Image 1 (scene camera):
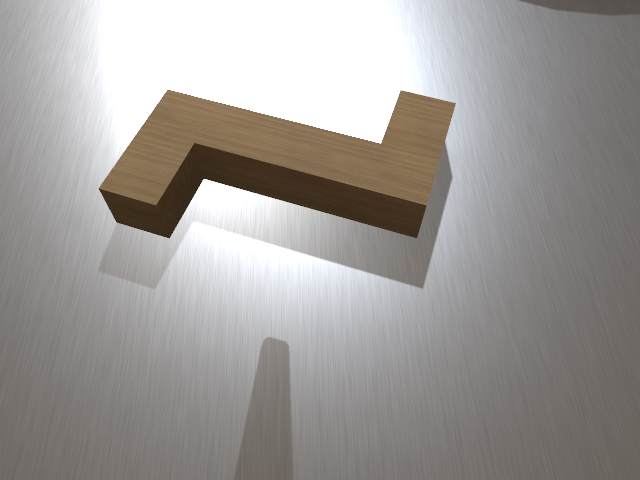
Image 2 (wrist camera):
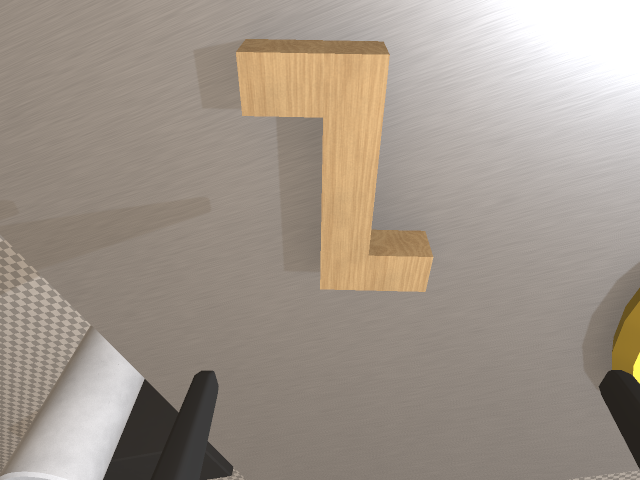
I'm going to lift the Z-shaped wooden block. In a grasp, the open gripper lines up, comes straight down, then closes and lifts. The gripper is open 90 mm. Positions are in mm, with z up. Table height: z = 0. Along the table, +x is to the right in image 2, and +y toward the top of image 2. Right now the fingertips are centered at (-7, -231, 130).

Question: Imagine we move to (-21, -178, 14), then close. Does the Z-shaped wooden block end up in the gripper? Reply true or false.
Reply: false

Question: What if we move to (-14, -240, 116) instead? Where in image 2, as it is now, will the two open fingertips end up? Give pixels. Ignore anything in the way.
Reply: (209, 350) and (537, 350)
